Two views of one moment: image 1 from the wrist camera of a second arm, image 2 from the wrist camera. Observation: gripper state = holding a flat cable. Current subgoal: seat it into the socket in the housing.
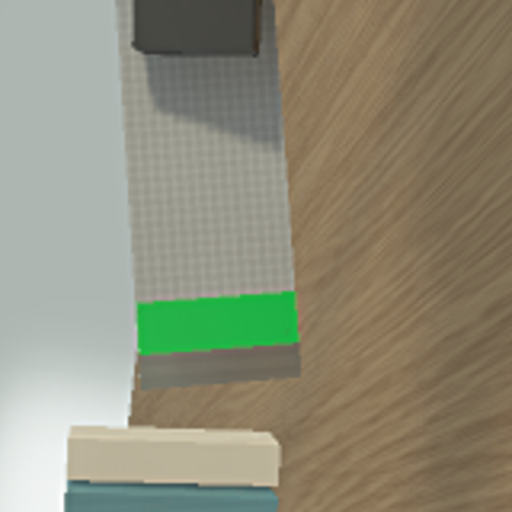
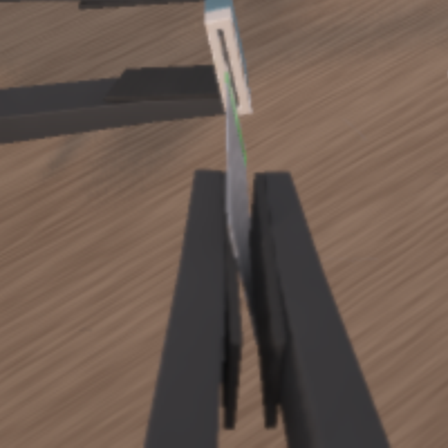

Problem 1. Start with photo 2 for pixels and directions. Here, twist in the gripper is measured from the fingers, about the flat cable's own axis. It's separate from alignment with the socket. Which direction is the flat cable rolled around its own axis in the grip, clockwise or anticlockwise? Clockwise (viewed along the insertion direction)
Anticlockwise

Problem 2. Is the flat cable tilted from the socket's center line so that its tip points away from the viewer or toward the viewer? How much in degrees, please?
Away, 7°

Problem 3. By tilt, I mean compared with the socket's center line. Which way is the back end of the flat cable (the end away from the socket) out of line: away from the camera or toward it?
Toward it

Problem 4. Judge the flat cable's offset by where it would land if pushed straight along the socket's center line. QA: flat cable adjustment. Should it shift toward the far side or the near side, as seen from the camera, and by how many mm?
Near side, 5 mm

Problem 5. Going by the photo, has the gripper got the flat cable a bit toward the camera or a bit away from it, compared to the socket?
A bit away from the camera, 5 mm.

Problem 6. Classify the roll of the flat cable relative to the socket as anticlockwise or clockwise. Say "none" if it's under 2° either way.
none

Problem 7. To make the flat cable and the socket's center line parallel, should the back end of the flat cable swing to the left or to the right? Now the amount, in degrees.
Right, 1°
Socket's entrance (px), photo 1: (172, 432)
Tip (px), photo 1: (221, 383)
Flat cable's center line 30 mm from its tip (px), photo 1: (203, 125)
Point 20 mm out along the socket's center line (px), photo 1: (180, 258)
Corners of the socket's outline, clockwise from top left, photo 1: (88, 429), (255, 434), (256, 436), (88, 431)
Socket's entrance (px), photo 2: (229, 69)
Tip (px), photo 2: (235, 104)
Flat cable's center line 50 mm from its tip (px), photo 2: (241, 250)
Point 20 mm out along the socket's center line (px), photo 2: (233, 119)
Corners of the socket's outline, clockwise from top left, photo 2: (217, 30), (222, 29), (240, 107), (235, 108)
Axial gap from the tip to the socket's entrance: 6 mm
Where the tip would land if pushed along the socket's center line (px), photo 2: (233, 90)
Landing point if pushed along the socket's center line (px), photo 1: (219, 434)

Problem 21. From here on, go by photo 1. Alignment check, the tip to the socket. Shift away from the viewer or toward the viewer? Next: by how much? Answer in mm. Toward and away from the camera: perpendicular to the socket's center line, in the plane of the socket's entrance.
Toward, 1 mm
